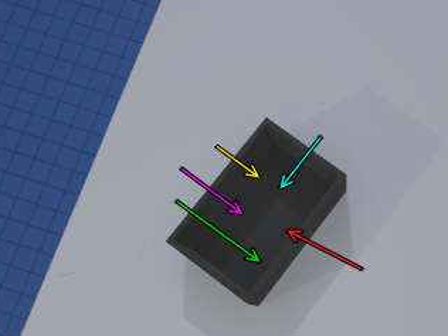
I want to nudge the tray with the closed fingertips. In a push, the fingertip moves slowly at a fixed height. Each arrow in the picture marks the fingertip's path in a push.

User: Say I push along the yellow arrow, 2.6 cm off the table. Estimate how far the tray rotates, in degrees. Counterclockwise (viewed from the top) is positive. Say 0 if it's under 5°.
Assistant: -19
